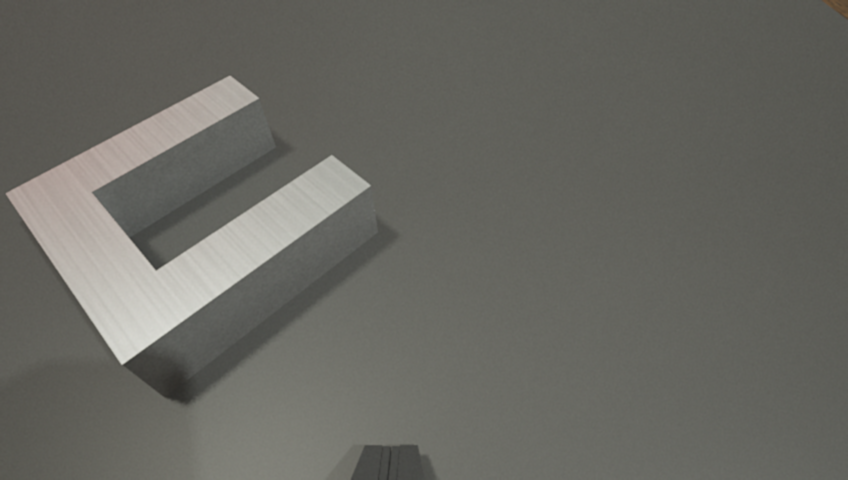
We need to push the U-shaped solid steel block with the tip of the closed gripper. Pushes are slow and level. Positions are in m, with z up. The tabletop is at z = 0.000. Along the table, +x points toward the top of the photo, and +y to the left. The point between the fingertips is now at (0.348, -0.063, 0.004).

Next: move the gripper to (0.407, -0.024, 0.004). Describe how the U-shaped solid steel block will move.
It slides, and turns counterclockwise by about 10° (seen from above).

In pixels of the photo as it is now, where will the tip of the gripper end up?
(266, 246)

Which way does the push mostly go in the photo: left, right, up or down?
up

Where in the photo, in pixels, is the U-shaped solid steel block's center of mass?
(184, 224)

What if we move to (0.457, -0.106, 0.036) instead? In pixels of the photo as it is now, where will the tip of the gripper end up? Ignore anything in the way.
(539, 46)
